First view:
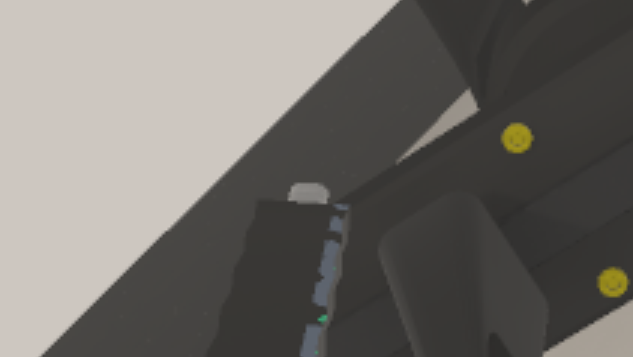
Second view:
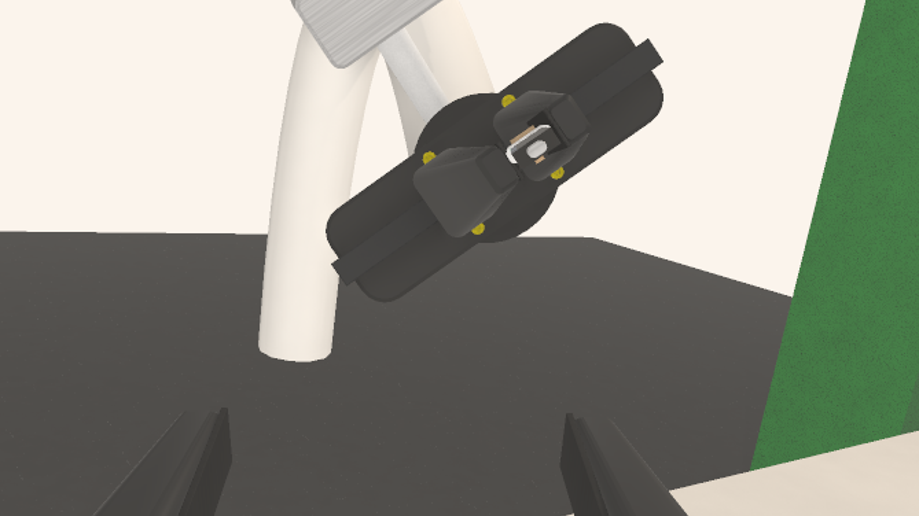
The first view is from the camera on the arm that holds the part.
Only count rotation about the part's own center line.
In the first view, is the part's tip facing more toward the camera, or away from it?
Away
